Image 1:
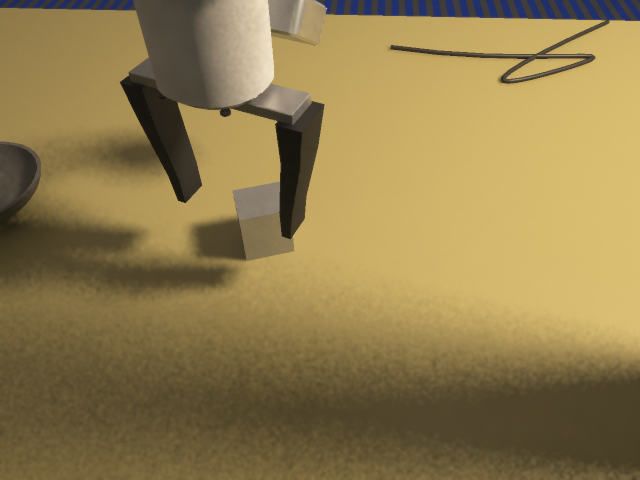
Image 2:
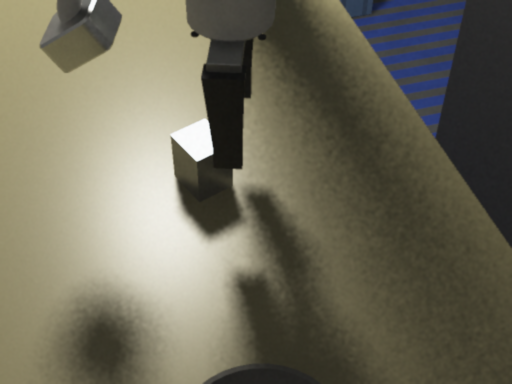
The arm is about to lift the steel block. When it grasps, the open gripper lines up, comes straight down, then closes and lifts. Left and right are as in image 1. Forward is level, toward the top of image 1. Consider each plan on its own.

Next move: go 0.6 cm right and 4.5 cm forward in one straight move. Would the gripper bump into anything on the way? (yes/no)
no

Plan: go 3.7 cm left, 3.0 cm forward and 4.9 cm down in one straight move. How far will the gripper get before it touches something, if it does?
About 3.1 cm

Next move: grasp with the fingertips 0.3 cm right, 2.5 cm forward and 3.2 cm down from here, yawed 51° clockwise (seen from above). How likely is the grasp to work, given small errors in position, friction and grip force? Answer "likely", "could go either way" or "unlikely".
likely

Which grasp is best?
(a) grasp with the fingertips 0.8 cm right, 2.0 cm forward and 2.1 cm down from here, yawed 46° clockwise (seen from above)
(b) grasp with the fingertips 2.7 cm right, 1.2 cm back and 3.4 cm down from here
(a)

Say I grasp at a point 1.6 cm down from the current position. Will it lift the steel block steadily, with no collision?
No.

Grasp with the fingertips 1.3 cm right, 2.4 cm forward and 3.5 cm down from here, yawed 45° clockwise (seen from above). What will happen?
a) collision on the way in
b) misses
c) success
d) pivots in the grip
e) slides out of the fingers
c

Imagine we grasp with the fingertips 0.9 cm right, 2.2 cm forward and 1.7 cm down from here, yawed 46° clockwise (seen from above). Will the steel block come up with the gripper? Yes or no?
Yes

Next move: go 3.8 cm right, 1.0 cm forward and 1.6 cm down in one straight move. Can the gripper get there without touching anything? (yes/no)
no

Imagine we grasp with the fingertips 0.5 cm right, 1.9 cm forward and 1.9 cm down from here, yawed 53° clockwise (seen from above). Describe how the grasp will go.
It's held firmly, and lifts cleanly.

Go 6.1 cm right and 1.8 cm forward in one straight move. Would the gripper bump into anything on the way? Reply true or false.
false
